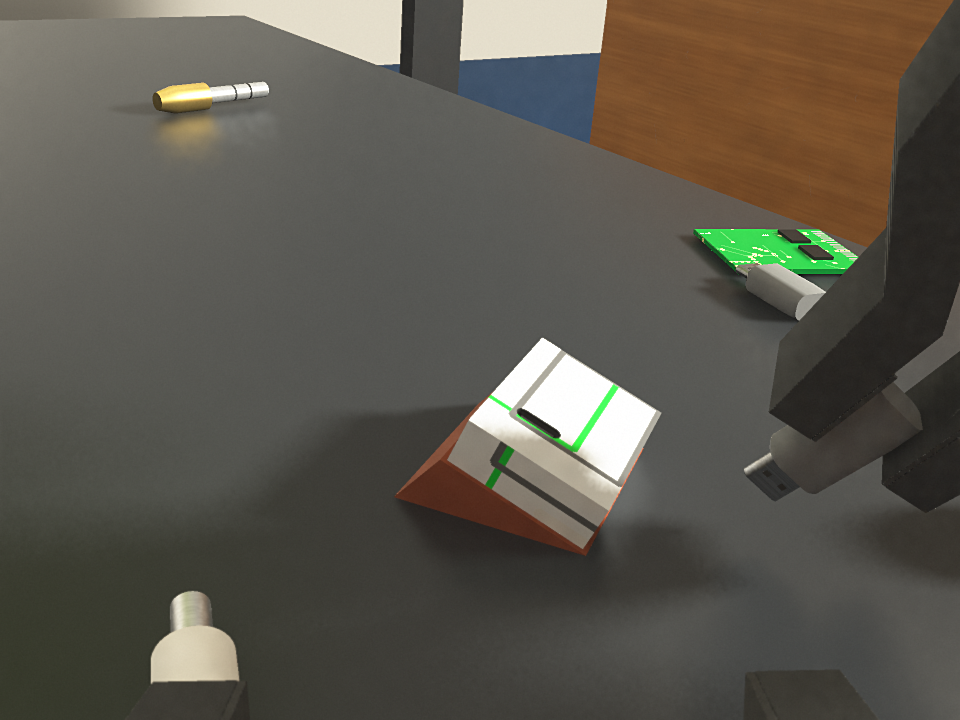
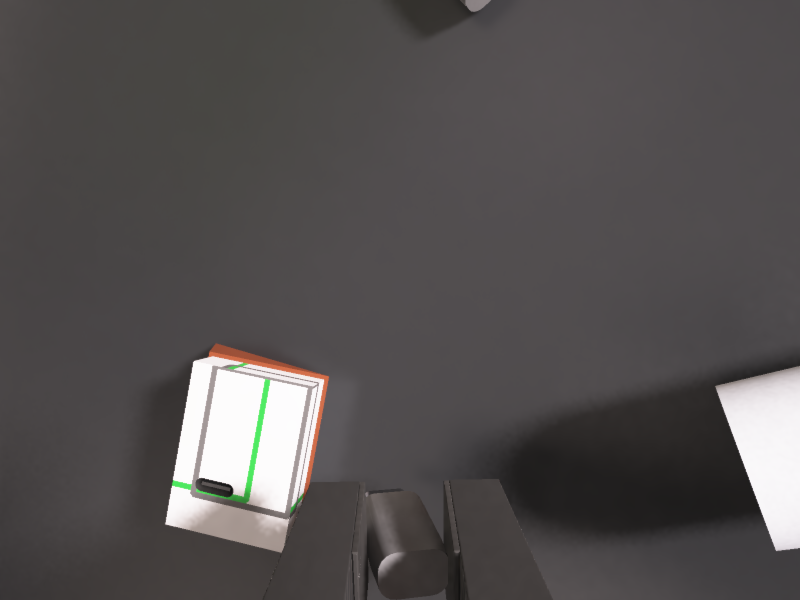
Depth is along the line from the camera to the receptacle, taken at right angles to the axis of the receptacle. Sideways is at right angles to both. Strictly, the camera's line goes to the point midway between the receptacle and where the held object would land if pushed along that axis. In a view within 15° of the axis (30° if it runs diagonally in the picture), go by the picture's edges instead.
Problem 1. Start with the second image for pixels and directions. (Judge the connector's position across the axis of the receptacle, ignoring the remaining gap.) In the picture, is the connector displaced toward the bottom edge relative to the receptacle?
No
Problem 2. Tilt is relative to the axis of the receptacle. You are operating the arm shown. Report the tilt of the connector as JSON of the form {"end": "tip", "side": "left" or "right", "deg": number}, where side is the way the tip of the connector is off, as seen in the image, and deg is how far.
{"end": "tip", "side": "left", "deg": 17}
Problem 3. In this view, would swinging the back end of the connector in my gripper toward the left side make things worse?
No
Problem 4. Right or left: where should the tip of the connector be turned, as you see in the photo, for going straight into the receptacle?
right
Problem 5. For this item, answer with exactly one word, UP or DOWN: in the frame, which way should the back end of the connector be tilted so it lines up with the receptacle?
UP
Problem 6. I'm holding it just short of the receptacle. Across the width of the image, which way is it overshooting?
To the right.
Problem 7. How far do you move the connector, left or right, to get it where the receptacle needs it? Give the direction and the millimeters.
39 mm left
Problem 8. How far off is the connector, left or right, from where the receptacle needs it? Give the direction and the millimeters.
39 mm right
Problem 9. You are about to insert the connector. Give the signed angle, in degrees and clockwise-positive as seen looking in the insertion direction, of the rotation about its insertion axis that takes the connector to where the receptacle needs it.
+11°
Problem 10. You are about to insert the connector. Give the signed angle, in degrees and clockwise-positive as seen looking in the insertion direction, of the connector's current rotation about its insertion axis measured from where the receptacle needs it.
-11°
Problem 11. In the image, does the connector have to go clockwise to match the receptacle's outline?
Yes.
